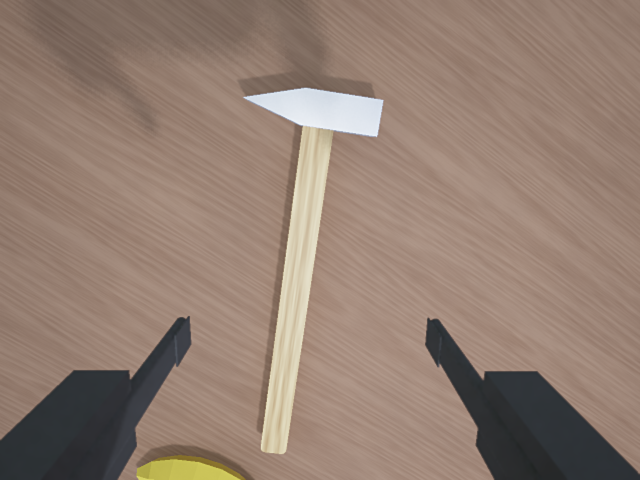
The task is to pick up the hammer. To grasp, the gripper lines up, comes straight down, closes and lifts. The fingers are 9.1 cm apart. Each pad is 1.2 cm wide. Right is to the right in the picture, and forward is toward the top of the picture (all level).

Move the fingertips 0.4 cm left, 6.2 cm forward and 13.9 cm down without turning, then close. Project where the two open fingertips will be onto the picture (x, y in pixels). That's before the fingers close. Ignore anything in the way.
[236, 156] and [369, 158]

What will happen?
It's held firmly, and lifts cleanly.

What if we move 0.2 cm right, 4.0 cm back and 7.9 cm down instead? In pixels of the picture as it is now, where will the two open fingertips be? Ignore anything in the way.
[236, 333] and [388, 334]

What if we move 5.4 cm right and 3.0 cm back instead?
[331, 397] and [553, 397]

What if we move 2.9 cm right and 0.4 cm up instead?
[266, 334] and [506, 335]

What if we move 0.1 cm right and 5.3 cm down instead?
[223, 283] and [400, 285]

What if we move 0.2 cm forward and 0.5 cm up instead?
[186, 331] and [429, 333]

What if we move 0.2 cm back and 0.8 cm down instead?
[196, 325] and [420, 326]

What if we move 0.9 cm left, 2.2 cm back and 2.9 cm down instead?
[193, 346] and [388, 346]

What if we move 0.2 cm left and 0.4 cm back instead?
[186, 340] and [420, 341]
